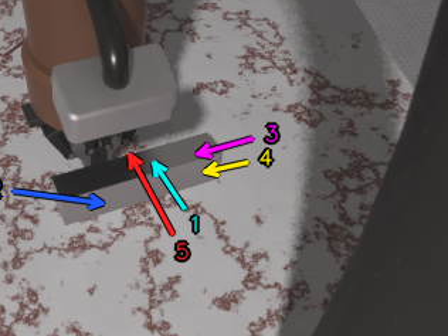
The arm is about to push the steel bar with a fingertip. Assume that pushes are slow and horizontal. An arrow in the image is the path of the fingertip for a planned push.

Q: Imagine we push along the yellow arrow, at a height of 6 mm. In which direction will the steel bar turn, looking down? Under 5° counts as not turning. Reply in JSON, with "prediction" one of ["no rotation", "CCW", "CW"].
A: {"prediction": "no rotation"}

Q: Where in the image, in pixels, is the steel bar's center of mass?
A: [136, 178]

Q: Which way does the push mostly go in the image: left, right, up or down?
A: left

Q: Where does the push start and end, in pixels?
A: From [246, 162] to [205, 171]
